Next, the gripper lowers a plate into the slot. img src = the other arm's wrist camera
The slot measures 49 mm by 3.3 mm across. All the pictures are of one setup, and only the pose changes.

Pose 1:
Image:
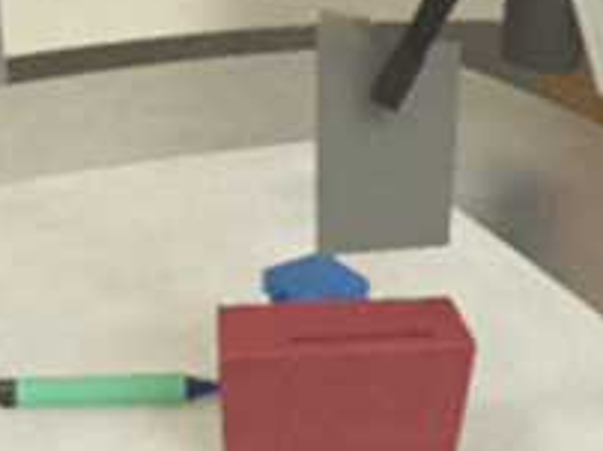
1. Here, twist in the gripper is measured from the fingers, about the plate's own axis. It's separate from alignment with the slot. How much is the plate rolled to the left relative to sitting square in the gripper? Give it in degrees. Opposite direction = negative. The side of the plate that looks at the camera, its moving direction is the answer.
-30
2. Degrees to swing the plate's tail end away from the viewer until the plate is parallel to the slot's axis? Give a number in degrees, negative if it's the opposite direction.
-9
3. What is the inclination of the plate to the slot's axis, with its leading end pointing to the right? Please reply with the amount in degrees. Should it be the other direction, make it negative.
2
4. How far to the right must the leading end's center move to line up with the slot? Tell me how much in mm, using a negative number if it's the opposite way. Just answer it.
-4.6
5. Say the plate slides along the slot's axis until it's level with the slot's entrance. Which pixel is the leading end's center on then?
(378,317)

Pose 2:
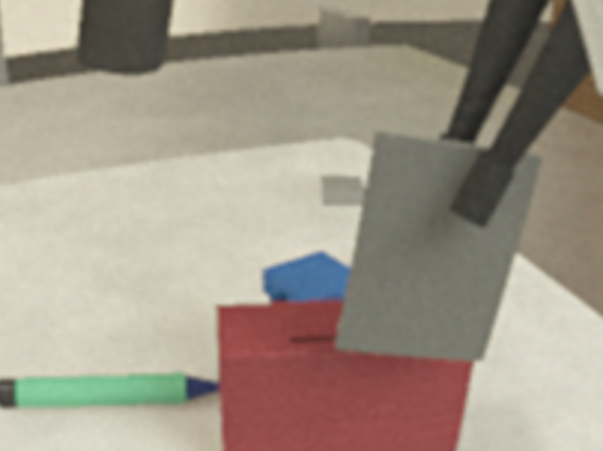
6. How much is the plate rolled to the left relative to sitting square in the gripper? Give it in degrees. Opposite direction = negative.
30
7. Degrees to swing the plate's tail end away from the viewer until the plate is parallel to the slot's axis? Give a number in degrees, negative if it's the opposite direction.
-2
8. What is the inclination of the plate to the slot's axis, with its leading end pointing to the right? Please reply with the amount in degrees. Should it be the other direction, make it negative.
-6
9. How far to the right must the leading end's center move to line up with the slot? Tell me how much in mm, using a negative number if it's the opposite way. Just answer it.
-15.9
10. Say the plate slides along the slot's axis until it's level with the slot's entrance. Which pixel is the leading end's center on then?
(408,369)

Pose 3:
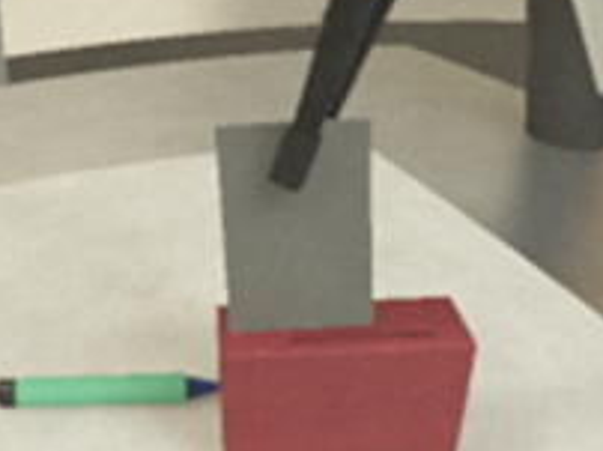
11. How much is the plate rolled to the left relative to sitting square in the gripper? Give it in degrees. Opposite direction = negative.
-23
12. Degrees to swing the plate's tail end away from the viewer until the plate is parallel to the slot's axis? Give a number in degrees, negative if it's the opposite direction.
-9
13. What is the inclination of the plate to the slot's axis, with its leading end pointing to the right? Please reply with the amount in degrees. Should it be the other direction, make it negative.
4
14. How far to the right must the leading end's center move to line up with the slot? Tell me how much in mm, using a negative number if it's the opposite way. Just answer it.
20.8
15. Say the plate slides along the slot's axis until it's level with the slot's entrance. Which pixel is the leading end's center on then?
(301,331)

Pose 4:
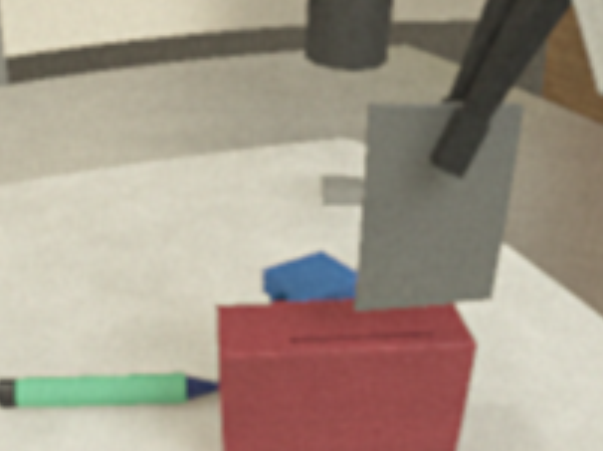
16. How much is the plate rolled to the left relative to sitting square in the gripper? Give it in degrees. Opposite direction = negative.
0
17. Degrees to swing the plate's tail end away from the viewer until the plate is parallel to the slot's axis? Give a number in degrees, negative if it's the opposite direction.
2
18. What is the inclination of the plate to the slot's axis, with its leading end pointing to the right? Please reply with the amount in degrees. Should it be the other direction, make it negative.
0
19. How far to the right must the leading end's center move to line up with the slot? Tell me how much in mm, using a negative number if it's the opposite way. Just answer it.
-19.2
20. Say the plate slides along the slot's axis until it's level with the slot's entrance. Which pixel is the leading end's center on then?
(420,334)

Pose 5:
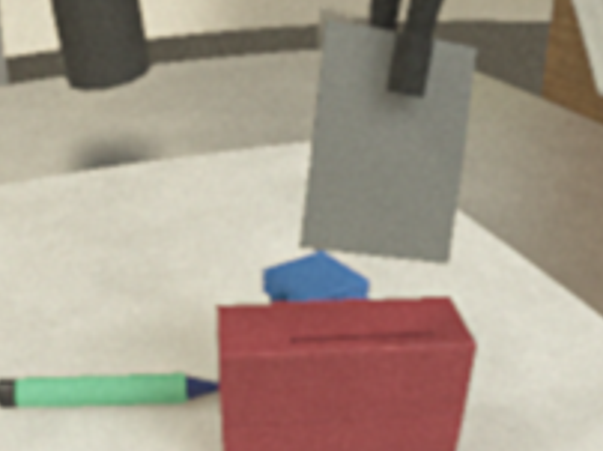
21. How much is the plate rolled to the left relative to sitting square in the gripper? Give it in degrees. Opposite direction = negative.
28
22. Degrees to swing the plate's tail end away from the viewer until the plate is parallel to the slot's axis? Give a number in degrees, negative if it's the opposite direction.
-22
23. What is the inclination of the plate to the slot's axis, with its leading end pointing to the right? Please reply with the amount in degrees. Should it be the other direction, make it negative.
-3
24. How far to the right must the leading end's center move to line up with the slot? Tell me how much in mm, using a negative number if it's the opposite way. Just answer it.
-1.8
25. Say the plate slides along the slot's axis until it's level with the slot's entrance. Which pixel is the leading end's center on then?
(368,346)

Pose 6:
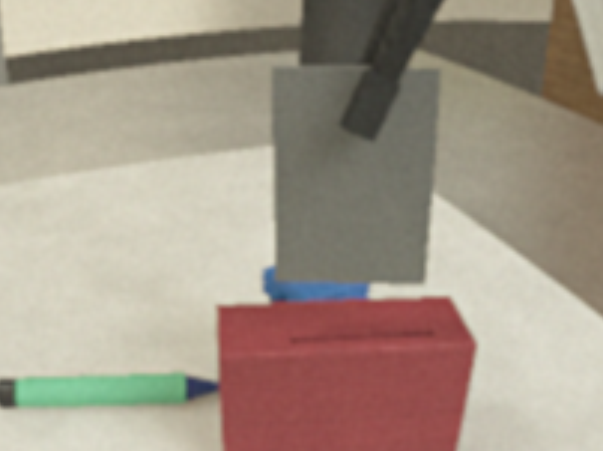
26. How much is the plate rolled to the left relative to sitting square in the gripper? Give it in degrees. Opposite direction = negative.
11
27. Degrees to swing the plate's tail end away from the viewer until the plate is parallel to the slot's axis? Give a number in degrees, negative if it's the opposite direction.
-1
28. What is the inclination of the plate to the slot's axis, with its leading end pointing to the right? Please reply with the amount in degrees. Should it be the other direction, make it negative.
2
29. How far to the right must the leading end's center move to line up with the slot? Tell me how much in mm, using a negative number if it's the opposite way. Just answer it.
5.5
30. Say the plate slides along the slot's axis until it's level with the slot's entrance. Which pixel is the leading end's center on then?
(346,337)

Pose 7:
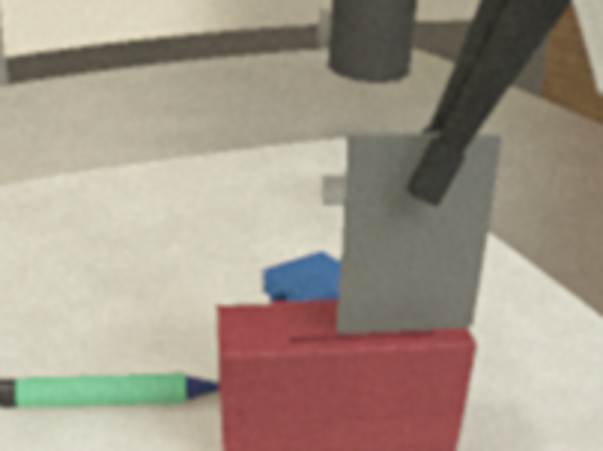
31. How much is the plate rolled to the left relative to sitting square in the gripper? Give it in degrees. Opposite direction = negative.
0
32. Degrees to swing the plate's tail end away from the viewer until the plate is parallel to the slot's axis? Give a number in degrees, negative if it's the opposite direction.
0
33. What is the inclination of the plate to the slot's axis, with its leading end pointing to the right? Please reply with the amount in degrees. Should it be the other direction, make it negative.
0
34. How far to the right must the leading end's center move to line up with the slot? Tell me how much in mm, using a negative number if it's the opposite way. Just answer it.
-14.2
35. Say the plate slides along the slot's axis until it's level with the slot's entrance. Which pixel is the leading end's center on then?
(406,330)

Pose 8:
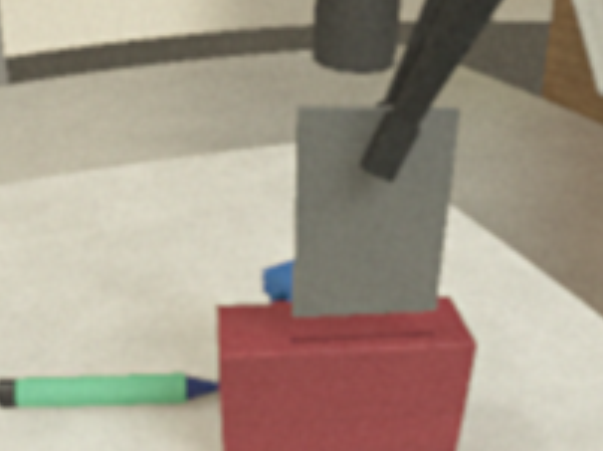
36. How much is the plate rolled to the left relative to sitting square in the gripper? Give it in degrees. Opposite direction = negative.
0
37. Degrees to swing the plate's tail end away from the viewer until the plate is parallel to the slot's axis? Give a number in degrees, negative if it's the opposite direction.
0
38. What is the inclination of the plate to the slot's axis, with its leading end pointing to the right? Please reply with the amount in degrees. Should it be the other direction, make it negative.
0
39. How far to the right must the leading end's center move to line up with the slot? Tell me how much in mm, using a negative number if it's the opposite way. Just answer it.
0.0
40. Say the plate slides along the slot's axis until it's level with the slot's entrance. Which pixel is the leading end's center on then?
(363,336)
